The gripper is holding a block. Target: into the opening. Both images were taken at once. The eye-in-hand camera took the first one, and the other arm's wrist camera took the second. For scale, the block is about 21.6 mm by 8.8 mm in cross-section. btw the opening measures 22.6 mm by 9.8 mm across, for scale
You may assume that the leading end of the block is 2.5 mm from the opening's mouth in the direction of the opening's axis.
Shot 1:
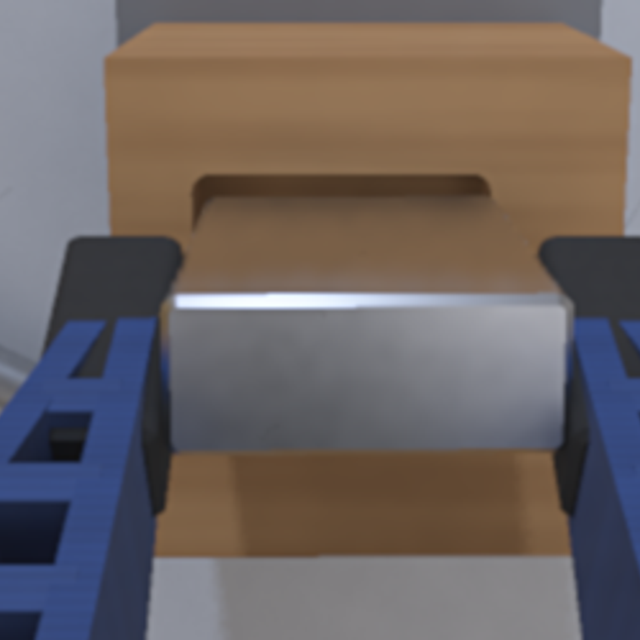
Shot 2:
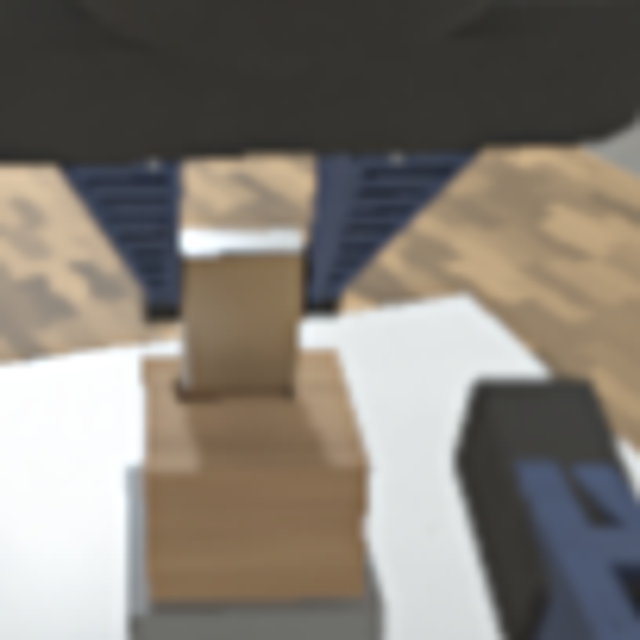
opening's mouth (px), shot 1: (341, 237)
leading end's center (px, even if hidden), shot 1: (351, 253)
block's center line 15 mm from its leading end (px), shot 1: (358, 308)
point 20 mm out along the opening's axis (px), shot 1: (344, 319)
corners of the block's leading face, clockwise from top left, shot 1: (211, 202), (490, 201), (488, 303), (212, 305)
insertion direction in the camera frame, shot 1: [0.00, -0.21, 0.98]
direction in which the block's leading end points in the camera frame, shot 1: [-0.02, -0.17, 0.98]
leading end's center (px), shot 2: (238, 378)
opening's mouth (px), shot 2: (233, 387)
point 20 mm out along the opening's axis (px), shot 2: (235, 295)
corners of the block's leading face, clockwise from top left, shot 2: (181, 369), (290, 367), (295, 387), (183, 389)
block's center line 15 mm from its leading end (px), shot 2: (240, 307)
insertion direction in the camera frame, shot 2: [0.04, 0.87, 0.48]
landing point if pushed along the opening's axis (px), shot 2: (237, 389)
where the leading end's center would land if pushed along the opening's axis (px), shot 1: (350, 245)

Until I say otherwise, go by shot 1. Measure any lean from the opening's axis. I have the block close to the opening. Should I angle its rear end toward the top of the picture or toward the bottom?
Bottom

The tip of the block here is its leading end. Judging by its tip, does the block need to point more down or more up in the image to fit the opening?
up

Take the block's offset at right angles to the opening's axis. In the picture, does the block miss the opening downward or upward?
It misses downward in the picture.

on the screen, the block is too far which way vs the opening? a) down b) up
a

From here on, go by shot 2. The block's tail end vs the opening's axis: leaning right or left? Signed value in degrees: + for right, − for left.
1

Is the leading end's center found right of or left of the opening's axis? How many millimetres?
1 mm right

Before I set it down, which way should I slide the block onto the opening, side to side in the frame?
Left
